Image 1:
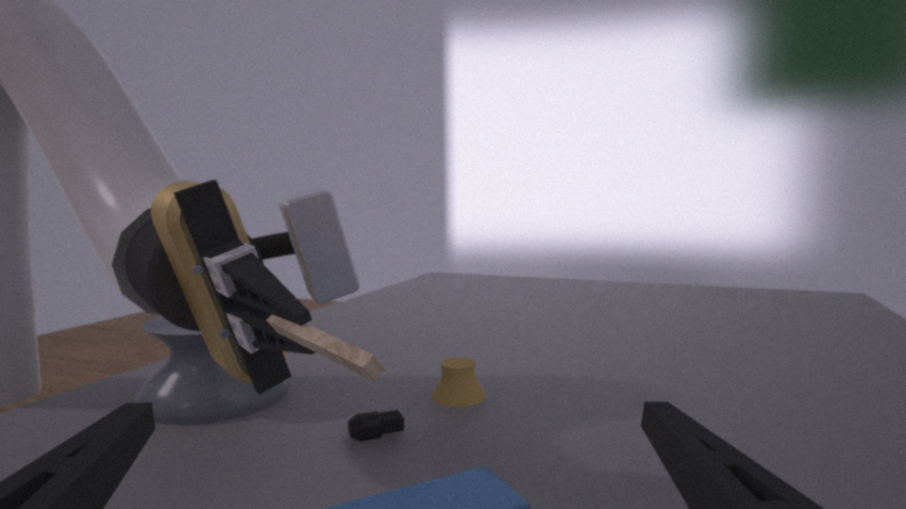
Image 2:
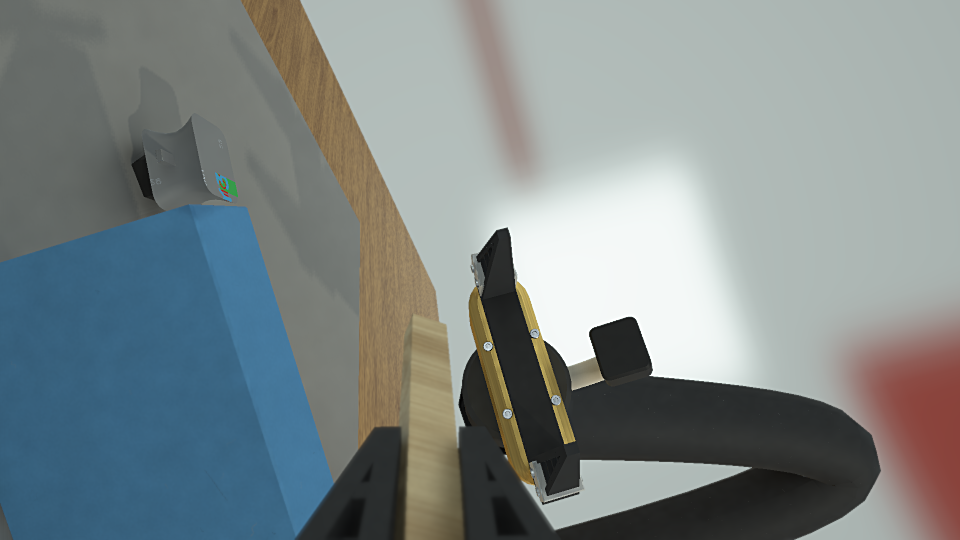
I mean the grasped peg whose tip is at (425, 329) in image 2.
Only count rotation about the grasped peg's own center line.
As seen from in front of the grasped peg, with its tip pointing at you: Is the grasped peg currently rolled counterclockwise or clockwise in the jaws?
counterclockwise
